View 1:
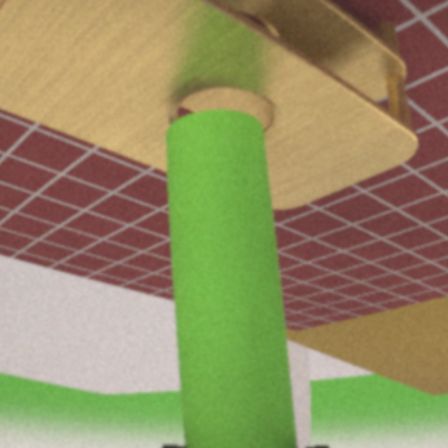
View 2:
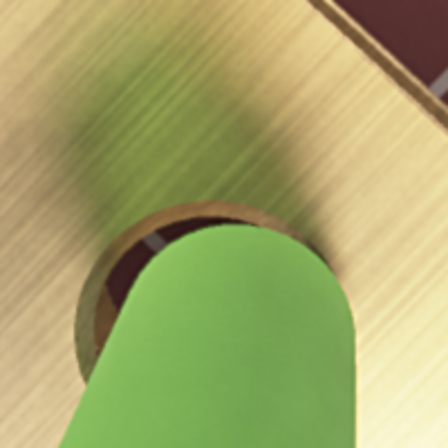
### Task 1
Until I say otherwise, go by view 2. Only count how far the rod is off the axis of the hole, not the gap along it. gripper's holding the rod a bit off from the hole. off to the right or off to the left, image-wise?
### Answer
to the right
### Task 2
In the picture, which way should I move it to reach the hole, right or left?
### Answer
left
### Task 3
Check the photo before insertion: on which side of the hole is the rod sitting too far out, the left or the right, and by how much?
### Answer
The right, 2.4 mm
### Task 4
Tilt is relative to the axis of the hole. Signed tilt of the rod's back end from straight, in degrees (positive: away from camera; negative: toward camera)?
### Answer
-5°
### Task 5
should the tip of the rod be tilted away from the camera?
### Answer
no
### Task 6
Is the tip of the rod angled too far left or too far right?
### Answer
Too far right
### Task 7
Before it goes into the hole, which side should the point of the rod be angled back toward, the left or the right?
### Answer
It should be angled back toward the left.
